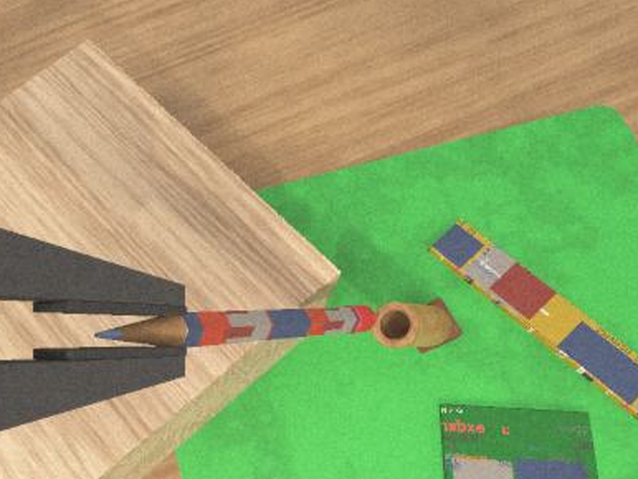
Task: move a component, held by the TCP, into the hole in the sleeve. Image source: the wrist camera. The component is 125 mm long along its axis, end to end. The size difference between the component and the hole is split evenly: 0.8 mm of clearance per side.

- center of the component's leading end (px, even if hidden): (363, 318)
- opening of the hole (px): (393, 324)
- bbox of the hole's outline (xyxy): [378, 310, 408, 339]
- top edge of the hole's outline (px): (394, 310)
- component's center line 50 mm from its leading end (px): (288, 323)
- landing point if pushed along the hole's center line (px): (384, 319)
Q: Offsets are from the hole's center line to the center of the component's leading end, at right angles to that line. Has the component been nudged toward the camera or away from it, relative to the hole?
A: Away from it
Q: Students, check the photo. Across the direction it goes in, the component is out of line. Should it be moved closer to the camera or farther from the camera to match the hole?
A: Closer
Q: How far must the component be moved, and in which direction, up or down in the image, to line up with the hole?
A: 1.9 mm down
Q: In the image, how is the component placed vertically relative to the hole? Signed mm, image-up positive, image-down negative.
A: +1.9 mm
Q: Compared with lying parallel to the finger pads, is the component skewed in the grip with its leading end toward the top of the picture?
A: yes
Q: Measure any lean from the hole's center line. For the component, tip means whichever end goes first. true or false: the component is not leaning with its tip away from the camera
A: true
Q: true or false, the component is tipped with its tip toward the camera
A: true
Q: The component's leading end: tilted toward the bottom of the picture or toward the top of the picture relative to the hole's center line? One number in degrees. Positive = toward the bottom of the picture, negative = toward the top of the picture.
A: -3
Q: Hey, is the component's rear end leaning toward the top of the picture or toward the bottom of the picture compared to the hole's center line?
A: down
